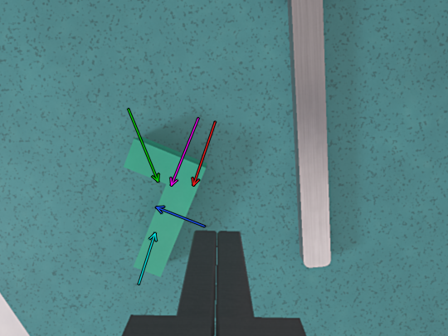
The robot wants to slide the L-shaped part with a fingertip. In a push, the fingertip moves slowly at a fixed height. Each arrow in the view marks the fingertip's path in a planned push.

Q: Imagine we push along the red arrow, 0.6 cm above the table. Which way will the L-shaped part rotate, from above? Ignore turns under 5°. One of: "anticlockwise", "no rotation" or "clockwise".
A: clockwise
